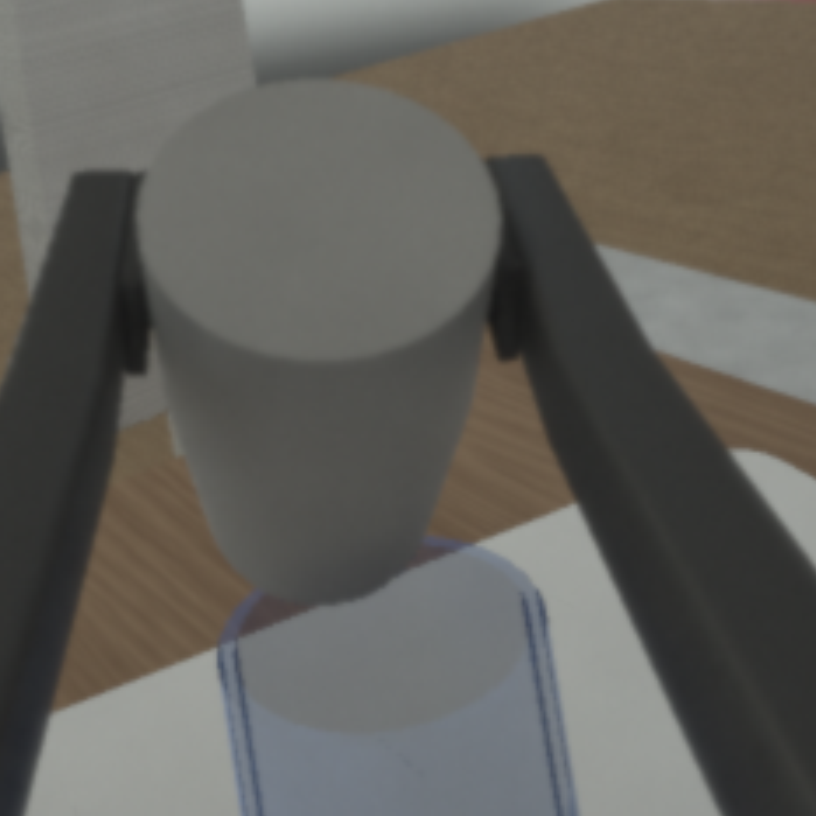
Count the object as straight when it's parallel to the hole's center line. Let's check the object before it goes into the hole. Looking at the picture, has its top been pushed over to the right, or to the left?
Right
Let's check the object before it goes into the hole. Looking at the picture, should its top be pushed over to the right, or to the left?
Left
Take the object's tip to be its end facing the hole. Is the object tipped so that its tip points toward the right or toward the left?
Its tip points toward the left.
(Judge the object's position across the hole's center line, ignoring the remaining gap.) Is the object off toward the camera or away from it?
away
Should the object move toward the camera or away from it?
toward
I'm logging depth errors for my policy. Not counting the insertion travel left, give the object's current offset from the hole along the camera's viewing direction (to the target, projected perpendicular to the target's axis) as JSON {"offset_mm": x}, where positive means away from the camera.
{"offset_mm": 2.4}
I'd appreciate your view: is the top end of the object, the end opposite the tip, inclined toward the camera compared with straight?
Yes
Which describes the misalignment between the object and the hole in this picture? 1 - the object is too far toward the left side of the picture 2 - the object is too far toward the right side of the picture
1
